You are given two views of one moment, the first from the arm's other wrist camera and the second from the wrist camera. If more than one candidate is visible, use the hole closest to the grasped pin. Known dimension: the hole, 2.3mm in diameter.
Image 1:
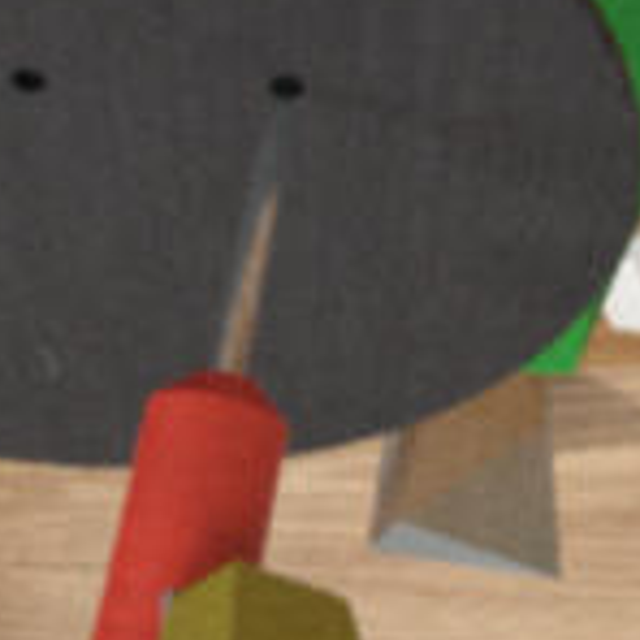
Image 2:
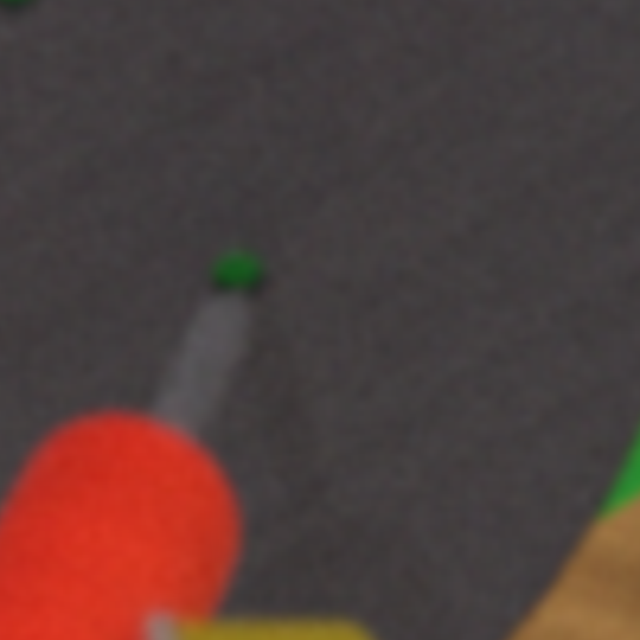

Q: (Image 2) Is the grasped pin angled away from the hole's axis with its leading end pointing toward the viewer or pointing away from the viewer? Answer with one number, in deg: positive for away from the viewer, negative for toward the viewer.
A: 2

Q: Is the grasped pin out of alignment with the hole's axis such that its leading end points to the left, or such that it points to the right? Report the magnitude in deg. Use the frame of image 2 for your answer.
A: 14 degrees right
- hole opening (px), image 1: x=286, y=87
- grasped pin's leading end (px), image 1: x=286, y=101
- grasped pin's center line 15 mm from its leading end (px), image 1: x=237, y=330
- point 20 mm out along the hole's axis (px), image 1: x=272, y=374
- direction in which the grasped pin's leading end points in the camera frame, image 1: [0.22, -0.86, 0.46]
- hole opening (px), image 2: x=238, y=278
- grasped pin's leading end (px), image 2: x=240, y=290
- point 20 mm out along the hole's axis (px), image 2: x=261, y=518
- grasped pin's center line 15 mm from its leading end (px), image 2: x=160, y=454
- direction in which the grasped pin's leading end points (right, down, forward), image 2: [0.31, -0.23, 0.92]
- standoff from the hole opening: 1.2 mm
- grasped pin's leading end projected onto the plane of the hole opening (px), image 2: x=239, y=278
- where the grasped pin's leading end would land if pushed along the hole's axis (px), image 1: x=287, y=87
